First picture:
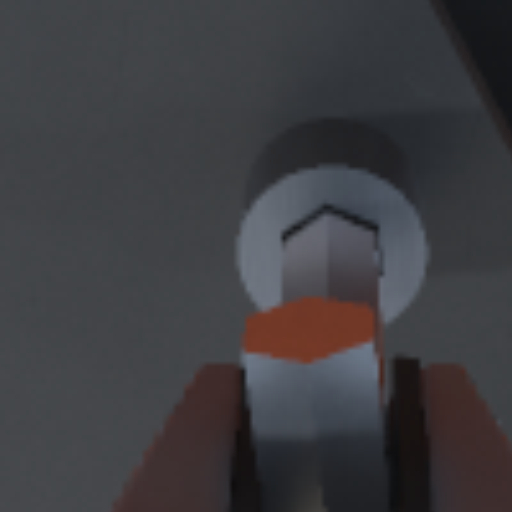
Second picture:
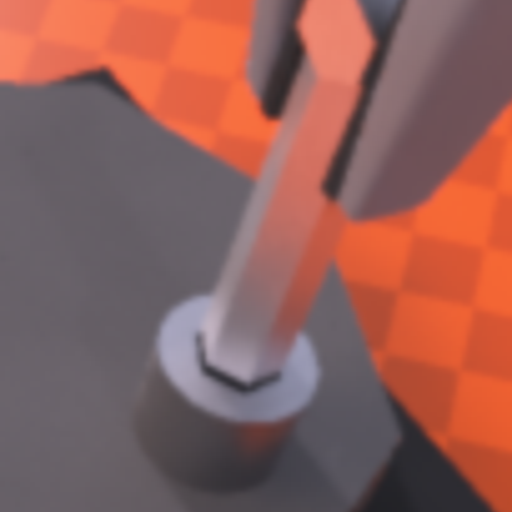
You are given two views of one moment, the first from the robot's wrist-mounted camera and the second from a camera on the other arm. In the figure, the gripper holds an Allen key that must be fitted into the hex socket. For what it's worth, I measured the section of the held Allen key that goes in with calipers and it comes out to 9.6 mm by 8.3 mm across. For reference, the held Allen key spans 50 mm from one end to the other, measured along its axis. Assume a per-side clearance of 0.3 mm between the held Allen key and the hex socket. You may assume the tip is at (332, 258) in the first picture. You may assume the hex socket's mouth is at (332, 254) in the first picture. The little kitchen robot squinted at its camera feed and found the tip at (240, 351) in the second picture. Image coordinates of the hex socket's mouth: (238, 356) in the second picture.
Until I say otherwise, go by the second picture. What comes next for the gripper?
It's lined up and straight, so guide it straight in.
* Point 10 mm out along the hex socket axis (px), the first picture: (332, 303)
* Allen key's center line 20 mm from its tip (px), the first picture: (332, 362)
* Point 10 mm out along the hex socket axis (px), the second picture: (264, 293)
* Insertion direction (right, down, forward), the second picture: [-0.23, 0.68, 0.69]
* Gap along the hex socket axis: 0.8 mm
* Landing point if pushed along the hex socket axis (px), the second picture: (238, 356)
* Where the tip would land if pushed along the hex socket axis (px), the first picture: (332, 254)
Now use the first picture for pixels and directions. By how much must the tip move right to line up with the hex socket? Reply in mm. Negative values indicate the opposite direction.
0.0
